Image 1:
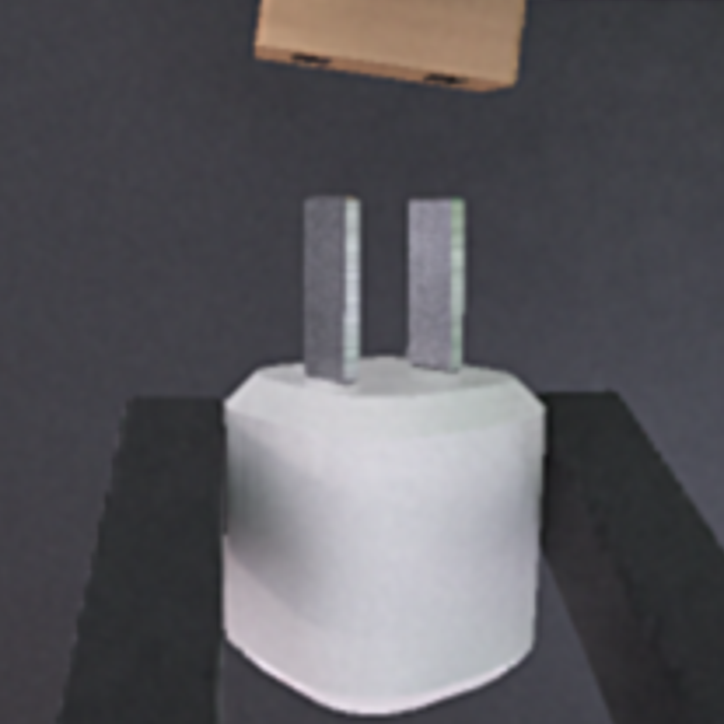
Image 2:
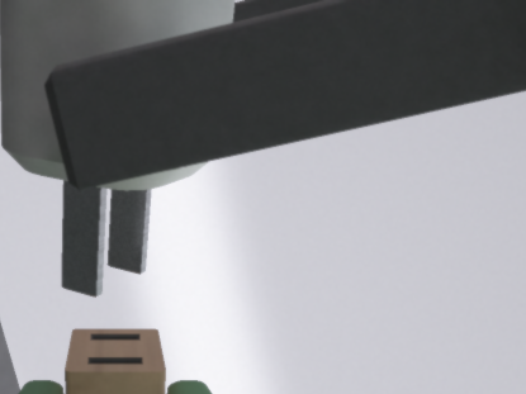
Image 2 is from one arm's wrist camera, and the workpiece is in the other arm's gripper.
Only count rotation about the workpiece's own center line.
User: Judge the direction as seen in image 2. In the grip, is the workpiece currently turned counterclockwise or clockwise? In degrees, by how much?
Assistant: 32 degrees clockwise
